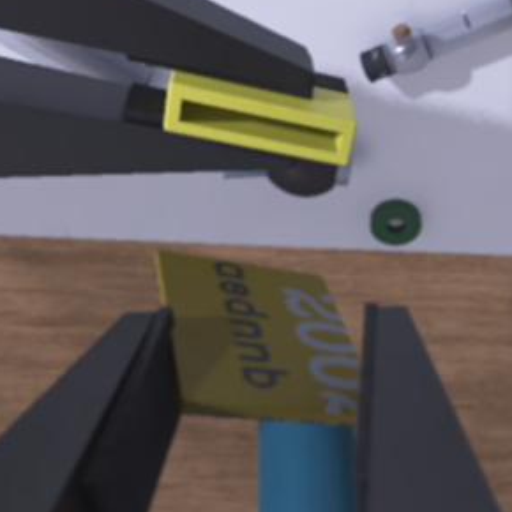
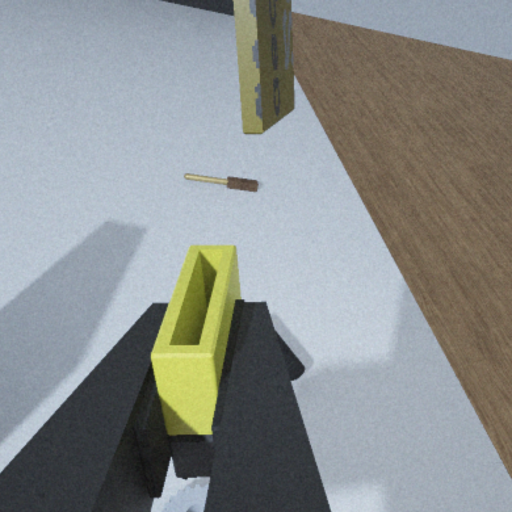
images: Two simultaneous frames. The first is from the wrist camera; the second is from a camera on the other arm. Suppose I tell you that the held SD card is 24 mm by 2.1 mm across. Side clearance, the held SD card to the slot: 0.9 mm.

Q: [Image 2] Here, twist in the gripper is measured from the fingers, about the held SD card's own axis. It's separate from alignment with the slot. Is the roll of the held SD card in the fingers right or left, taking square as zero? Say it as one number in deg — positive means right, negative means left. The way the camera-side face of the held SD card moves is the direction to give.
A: -23
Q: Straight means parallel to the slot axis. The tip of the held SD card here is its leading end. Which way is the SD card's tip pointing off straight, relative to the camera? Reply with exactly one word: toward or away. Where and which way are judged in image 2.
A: toward
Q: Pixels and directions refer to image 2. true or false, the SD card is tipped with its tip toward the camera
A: true
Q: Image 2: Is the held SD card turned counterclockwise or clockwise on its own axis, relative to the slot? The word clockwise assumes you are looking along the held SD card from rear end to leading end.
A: clockwise
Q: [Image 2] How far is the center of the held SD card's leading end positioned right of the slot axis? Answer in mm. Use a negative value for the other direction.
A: +11.6
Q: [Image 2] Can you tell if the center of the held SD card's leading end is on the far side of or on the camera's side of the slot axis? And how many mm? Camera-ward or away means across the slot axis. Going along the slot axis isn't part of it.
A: camera's side, 2.8 mm
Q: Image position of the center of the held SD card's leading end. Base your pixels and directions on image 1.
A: [241, 268]
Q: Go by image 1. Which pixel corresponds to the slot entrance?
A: [262, 127]
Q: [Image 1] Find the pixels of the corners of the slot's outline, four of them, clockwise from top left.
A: [181, 98], [343, 132], [338, 153], [178, 121]
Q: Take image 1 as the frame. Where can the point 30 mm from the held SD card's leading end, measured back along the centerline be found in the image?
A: [284, 404]
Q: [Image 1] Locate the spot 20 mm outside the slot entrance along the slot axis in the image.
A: [263, 181]
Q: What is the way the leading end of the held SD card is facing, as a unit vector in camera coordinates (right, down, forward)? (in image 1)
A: [-0.35, -0.57, 0.74]
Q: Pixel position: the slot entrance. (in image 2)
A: [199, 291]
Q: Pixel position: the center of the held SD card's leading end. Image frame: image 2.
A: [272, 120]
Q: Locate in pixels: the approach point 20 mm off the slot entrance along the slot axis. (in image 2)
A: [180, 156]
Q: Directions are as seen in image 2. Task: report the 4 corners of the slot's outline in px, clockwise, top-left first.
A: [199, 249], [222, 249], [199, 345], [168, 345]
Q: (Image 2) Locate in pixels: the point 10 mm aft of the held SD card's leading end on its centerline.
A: [268, 28]
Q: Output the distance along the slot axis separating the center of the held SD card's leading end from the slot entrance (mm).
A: 24.8 mm
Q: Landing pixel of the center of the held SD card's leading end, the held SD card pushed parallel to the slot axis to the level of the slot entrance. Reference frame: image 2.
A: [281, 294]
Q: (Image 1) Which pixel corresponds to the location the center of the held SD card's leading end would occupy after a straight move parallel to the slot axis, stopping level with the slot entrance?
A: [243, 191]
